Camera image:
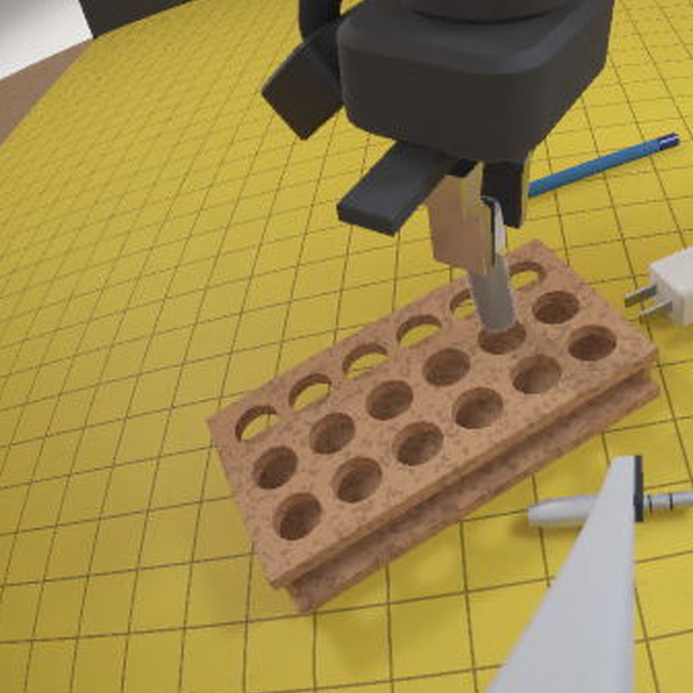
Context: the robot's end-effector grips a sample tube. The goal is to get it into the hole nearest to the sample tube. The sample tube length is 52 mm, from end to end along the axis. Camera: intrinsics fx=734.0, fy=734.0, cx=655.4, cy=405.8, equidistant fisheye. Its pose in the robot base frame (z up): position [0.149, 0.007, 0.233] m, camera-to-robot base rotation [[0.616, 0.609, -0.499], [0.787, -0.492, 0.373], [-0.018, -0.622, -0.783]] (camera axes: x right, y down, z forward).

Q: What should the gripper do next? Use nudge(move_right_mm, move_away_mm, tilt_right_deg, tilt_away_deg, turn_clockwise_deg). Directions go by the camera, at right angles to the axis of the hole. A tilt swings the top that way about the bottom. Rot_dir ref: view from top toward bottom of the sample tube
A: nudge(-0.1, -0.8, 0, -1, 0)

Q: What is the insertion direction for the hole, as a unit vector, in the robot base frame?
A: [0.00, 0.00, -1.00]

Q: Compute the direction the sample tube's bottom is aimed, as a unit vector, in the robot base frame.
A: [0.01, 0.00, -1.00]

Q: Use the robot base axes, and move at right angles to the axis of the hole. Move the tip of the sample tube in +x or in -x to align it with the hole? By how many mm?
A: 0.7 mm +x

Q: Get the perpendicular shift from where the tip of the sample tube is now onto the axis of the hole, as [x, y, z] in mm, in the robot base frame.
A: [0.7, -0.4, 0.0]

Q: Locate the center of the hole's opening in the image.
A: [502, 336]

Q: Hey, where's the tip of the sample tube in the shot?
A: [498, 320]

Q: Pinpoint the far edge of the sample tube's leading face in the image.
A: [495, 308]

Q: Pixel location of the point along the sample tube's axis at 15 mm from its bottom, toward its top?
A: [491, 291]

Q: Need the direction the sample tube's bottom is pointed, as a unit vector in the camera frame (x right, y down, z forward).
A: [0.02, 0.63, 0.78]

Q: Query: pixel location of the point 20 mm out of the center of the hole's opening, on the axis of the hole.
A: [493, 299]

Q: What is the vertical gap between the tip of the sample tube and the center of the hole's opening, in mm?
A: 8.1

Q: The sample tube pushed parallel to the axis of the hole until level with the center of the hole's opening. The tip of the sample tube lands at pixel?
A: [502, 334]
